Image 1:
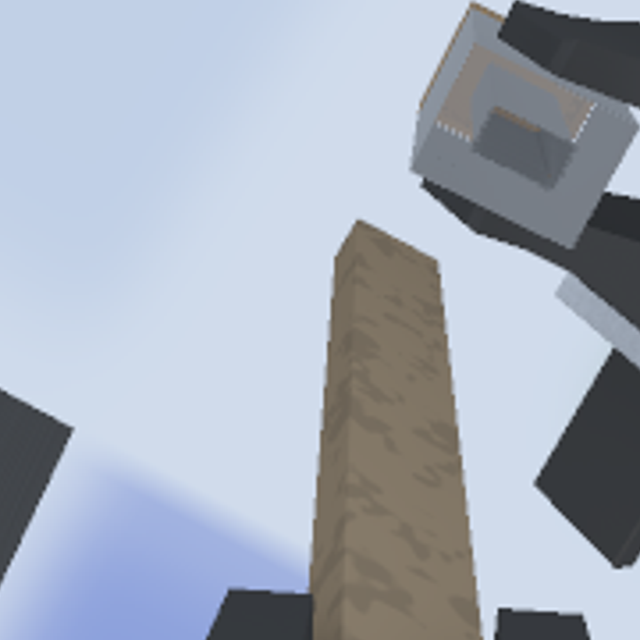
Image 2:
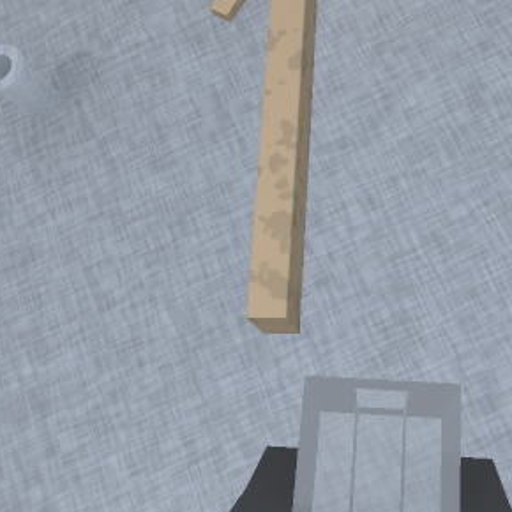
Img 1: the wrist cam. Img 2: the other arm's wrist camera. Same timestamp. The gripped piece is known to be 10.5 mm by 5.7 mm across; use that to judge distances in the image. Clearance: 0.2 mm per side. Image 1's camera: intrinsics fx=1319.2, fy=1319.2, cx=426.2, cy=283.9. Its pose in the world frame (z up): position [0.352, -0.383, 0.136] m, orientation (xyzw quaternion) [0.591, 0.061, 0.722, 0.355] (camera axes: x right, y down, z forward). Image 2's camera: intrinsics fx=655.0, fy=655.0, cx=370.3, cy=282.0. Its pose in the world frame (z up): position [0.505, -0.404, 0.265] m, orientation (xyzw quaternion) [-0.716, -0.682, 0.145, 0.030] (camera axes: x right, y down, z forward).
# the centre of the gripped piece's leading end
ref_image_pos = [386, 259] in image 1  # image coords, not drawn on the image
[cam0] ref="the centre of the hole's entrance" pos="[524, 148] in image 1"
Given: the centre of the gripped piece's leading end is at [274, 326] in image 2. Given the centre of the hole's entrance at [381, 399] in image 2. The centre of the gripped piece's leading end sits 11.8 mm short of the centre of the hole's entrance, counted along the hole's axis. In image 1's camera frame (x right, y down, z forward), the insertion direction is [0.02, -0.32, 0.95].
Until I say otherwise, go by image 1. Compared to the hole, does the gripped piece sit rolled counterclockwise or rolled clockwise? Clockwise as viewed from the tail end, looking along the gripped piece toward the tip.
clockwise
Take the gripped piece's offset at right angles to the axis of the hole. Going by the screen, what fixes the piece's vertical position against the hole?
Bring it higher
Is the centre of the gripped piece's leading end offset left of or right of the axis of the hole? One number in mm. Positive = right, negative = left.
-15.8
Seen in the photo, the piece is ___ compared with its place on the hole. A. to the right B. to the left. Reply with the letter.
B
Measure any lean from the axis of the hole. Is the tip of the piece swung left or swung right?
It's swung left.
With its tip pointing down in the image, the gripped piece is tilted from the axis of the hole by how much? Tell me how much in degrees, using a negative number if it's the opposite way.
-4
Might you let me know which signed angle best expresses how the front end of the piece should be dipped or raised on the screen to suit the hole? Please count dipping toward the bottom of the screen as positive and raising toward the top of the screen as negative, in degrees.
+4°
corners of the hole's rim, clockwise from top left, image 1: [495, 106], [576, 147], [552, 190], [471, 150]
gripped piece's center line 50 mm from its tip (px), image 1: [391, 495]
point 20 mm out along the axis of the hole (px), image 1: [532, 191]
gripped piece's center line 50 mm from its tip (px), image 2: [293, 34]
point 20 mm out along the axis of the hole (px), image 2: [389, 253]
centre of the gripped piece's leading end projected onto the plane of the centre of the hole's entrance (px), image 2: [265, 406]
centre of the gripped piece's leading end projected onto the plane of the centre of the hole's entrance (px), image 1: [391, 230]
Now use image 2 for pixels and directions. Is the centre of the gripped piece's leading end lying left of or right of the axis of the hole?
left
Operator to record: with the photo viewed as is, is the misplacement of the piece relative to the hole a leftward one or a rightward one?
Leftward
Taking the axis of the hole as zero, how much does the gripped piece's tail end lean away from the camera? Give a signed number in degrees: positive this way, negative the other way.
-5
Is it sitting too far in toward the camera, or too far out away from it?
Too far out away from it
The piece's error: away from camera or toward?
Away from the camera.
